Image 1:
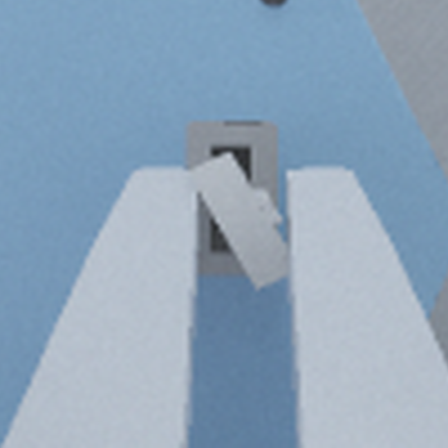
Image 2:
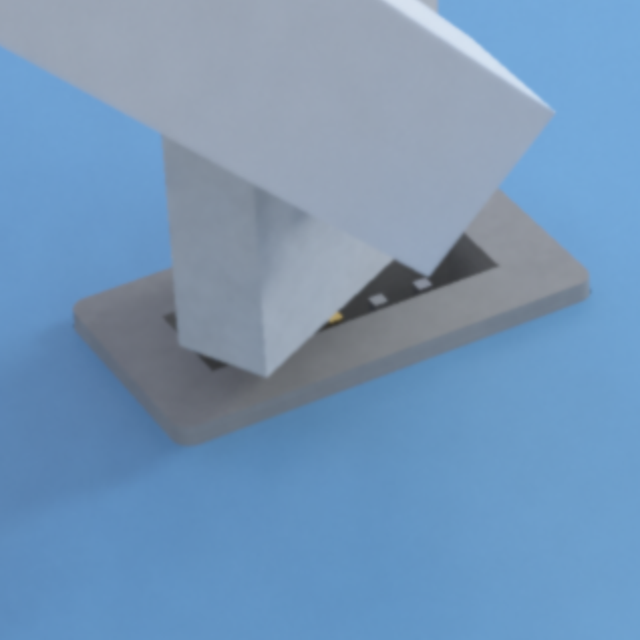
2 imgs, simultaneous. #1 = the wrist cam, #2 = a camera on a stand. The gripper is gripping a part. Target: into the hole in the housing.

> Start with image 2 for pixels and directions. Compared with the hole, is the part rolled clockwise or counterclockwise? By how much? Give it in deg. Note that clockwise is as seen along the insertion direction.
Counterclockwise, 28°
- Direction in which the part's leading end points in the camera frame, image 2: [0.01, 0.82, 0.58]
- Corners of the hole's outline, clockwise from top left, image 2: (161, 316), (445, 214), (499, 266), (212, 371)

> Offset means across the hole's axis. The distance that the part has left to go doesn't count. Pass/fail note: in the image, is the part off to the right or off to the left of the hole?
Off to the left

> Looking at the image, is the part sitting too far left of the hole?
Yes

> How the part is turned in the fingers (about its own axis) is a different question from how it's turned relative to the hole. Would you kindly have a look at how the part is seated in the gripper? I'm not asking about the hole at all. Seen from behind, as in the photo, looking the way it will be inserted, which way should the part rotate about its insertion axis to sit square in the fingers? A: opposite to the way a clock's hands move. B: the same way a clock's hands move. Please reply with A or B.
B

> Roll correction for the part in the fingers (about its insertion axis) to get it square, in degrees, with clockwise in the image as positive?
28°
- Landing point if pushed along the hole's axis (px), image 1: (240, 209)
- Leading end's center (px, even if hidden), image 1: (240, 210)

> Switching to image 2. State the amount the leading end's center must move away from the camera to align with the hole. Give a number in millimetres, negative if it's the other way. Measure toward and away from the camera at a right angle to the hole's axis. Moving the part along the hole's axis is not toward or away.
+1.8

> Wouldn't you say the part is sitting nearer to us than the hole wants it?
Yes
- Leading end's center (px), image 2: (315, 281)
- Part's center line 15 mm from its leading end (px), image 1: (243, 219)
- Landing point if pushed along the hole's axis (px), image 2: (317, 313)

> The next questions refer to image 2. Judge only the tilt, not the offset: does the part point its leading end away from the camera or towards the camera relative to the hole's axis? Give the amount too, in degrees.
Away, 1°

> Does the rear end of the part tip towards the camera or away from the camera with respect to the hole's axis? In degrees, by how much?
Towards, 1°
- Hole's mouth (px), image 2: (331, 291)
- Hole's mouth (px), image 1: (231, 199)
